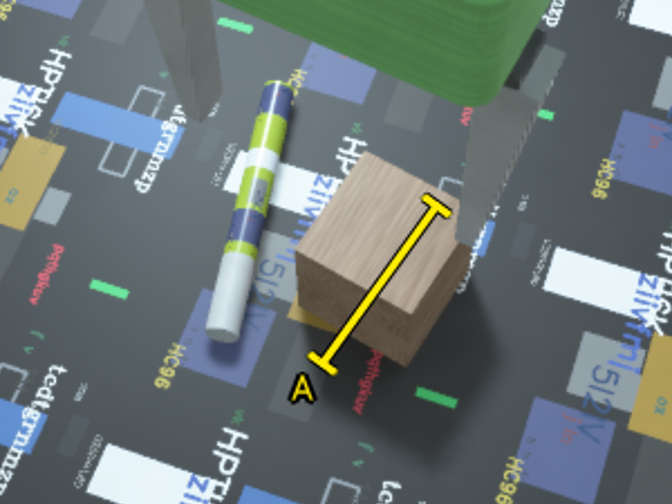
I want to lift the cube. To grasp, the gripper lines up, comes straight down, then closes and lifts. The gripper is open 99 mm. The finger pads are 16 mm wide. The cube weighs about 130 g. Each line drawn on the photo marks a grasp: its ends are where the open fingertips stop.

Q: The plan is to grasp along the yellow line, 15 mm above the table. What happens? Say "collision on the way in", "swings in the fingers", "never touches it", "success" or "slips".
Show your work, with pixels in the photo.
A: Open fingertips: (322, 363) and (436, 205)
Way in: clear.
The fingers overlap it by 45 mm from their tips.
Width at the pads: 60 mm
Once gripped, the pads press on it head-on.
Weight: about 130 g
Center of mass: (385, 259), 1 mm horizontally from the middle of where it's gripped
The pads can hold that.
Answer: success
